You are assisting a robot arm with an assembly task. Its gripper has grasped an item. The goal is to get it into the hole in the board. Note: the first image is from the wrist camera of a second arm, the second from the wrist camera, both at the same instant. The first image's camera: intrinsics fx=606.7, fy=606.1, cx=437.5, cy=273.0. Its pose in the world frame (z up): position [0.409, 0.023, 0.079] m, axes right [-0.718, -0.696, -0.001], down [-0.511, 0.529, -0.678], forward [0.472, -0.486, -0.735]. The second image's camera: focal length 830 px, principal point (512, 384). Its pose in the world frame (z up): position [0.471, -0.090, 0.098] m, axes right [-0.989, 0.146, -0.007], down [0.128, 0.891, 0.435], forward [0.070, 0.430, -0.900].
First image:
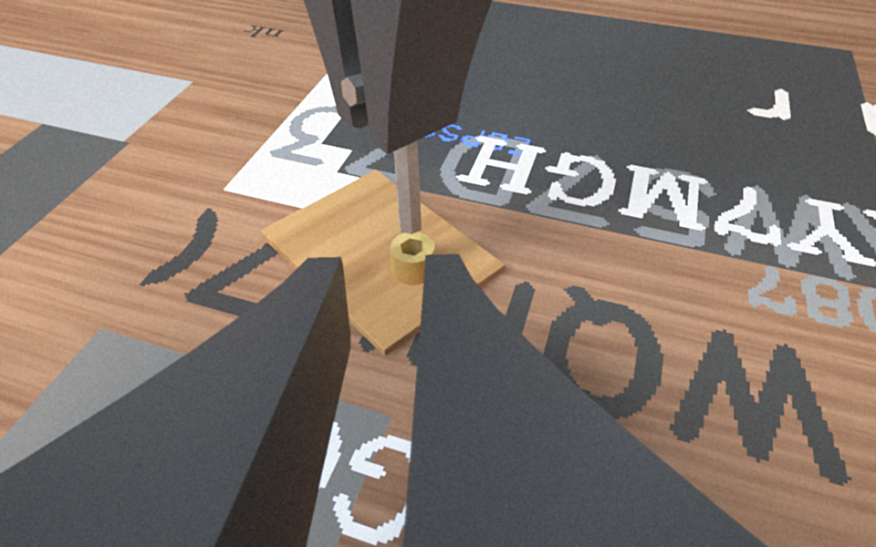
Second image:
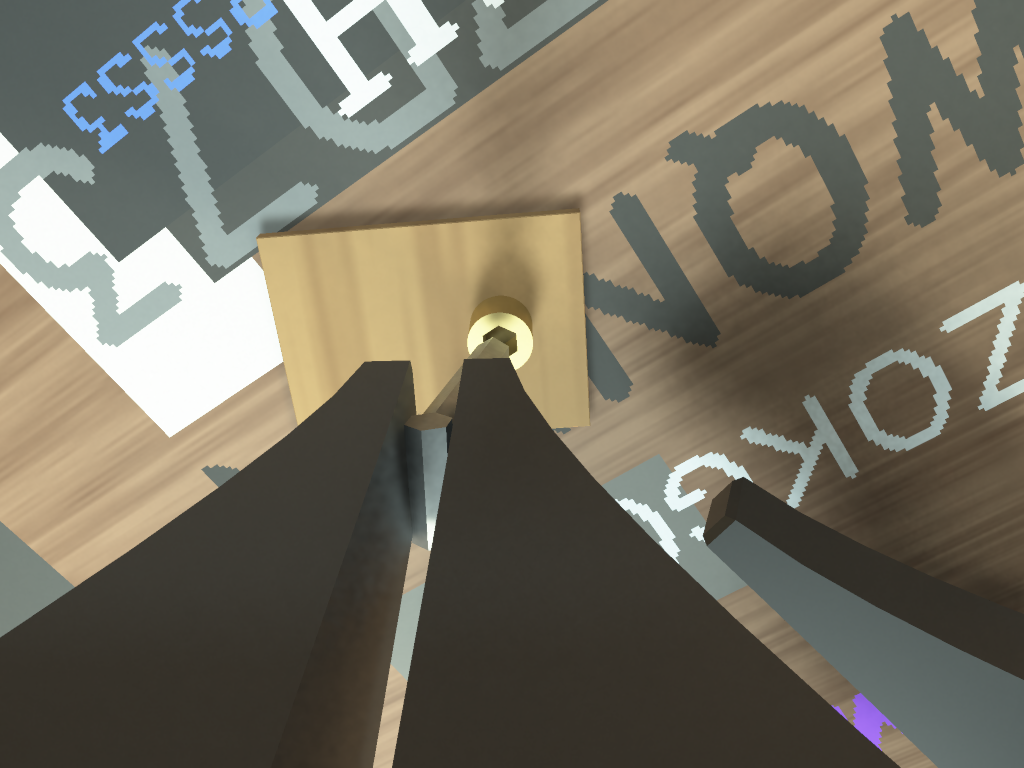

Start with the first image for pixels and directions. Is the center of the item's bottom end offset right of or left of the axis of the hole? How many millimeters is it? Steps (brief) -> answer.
Tip at (410, 229), hole at (412, 246)
Gap along the axis ≈ 4.7 mm
Pushed straight in, it lands at (411, 244)
Its miss has a component of 0.8 px left
Scale that way ≈ 4.48 px/mm
Offset = 0.8 / 4.48 = 0.2 mm
So: left, 0.2 mm
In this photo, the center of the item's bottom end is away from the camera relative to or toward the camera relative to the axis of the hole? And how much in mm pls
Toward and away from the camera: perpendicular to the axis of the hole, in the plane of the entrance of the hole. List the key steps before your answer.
The first image: tip at (410, 229), hole at (412, 246)
The second image: tip at (494, 354), hole at (500, 343)
Let g be the gap along the axis, d the offset away from the first image's camera, and s the offset to the right in the first image
s ≈ -0.2 mm
In the first image it looks 3.9 mm out along the axis: 0.71 g + 0.7 d = 3.9
In the second image it looks 1.6 mm out along the axis: 0.39 g - 0.47 d - 0.79 s = 1.6
Solving: g = 4.7 mm, d = 0.8 mm
So: away, 0.8 mm
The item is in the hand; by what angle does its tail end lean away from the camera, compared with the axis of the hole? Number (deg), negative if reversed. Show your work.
If it were straight, the item would be seen about 47° from end-on
It's seen about 59° from end-on
Its tail end leans 59 - 47 = 12° away from the camera, so its tip points toward the camera
So: 12
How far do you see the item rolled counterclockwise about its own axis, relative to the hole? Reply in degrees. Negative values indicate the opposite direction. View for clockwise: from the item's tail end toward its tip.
-3
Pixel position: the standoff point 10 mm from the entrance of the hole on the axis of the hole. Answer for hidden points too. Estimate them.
(410, 213)
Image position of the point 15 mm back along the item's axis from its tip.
(406, 165)
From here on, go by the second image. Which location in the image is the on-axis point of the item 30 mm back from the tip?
(437, 433)
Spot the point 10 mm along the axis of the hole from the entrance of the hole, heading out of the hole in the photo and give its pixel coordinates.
(498, 371)
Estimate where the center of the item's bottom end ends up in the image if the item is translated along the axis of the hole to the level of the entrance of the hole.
(494, 341)
